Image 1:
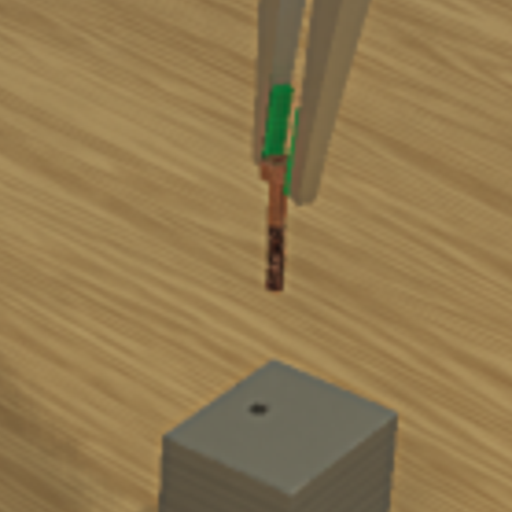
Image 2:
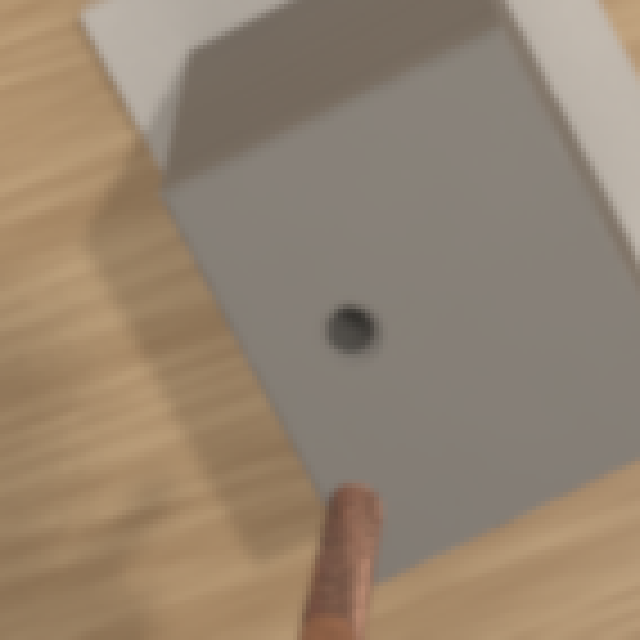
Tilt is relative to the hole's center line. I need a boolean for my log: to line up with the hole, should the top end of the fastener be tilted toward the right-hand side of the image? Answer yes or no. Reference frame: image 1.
yes
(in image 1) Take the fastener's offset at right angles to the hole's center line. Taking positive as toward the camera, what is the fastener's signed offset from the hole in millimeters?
-1 mm
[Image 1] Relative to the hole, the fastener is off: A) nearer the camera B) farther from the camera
B
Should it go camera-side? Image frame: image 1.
Yes.
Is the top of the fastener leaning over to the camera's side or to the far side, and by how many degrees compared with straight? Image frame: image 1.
To the far side, 8 degrees.
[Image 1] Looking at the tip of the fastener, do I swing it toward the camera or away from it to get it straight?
Away
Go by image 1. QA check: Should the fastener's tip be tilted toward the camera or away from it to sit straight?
The tip should be tilted 8° away from the camera.
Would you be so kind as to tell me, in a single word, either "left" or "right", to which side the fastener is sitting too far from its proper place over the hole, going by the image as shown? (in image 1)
right
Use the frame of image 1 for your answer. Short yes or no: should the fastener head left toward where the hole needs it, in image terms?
Yes
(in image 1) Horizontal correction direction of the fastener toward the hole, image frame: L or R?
L
